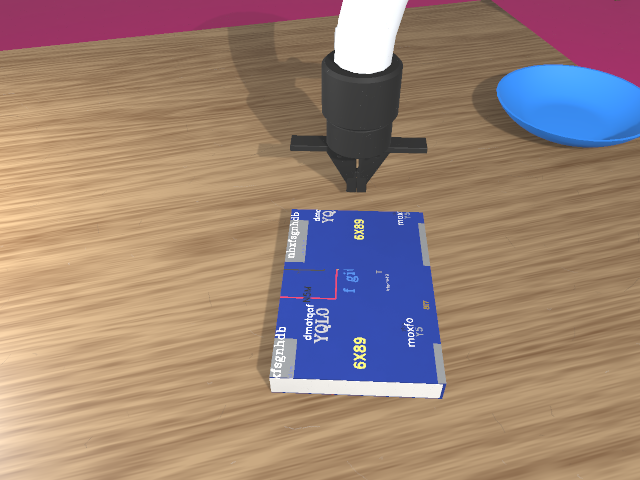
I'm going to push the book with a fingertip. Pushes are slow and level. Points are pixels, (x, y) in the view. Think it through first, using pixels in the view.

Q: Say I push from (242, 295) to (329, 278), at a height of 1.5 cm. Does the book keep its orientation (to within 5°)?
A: Center of mass: (356, 290)
Looking along the push, its line passes 1.5 cm left of the center of mass.
Pushing on the left turns it clockwise.
Answer: No
